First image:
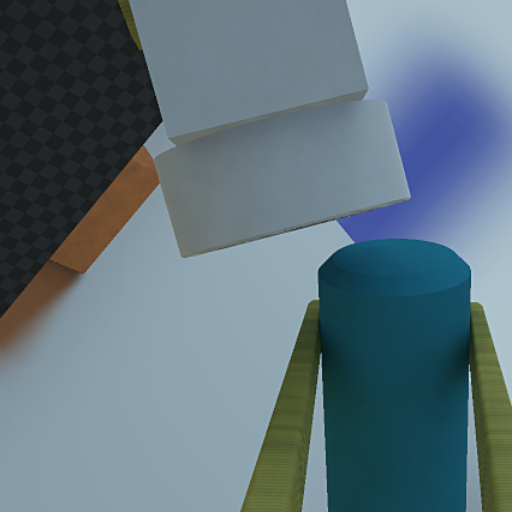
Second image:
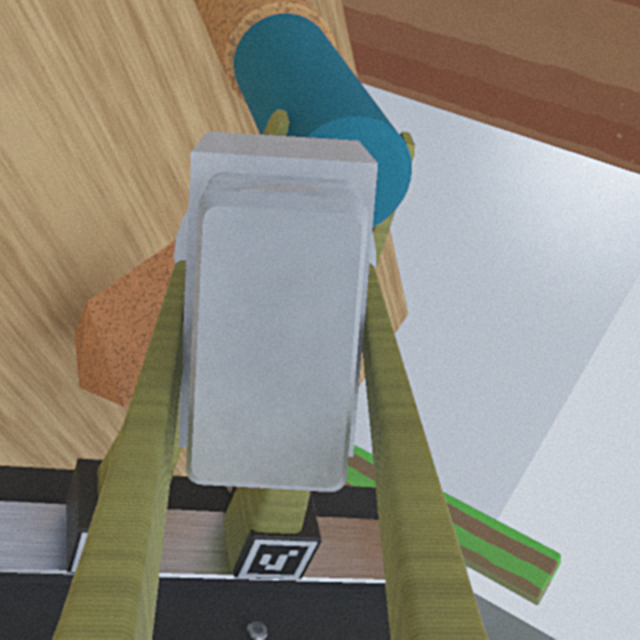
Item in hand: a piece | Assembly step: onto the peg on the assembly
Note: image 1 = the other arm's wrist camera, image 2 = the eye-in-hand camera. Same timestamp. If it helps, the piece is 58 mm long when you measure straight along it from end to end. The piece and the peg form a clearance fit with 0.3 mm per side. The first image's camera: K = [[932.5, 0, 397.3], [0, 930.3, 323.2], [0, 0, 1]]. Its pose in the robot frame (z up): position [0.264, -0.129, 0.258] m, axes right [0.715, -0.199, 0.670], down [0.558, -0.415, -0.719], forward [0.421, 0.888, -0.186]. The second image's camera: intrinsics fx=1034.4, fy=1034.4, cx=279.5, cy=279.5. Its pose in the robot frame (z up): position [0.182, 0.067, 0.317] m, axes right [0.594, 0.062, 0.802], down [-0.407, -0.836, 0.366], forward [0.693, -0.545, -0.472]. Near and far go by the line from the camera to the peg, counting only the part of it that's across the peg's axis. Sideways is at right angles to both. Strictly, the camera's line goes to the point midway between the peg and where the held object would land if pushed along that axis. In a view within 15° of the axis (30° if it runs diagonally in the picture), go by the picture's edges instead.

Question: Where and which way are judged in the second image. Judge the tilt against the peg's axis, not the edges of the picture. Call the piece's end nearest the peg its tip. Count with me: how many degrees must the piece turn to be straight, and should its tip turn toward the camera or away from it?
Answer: 20.2 degrees, toward the camera.
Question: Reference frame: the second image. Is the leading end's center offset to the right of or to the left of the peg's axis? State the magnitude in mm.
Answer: left, 15.6 mm
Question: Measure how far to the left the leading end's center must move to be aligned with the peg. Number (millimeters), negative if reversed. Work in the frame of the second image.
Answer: -15.6
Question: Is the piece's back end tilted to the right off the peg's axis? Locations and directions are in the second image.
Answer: no
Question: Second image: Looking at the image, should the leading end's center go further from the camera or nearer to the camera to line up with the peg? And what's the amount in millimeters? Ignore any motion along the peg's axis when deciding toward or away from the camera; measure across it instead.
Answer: nearer, 0.3 mm
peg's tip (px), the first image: (394, 256)
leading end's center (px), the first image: (297, 228)
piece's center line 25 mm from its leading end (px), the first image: (244, 31)
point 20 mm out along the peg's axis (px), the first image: (392, 110)
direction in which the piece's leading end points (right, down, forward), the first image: [0.25, 0.96, 0.12]
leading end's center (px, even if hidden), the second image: (275, 244)
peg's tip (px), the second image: (352, 182)
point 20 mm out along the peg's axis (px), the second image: (386, 239)
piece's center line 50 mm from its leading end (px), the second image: (274, 330)
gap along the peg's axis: 6.9 mm
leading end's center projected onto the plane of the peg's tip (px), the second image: (267, 225)
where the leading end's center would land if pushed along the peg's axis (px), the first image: (300, 280)
